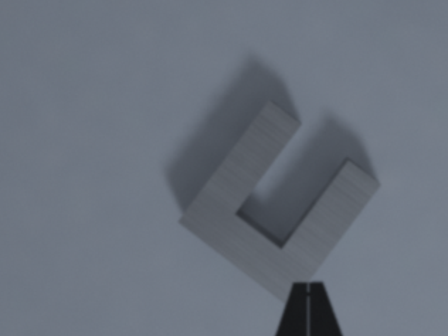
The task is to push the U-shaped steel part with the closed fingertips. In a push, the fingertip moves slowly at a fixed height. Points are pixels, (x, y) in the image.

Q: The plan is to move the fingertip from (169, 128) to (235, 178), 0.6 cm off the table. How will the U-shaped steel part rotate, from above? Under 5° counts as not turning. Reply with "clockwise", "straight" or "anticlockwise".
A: straight
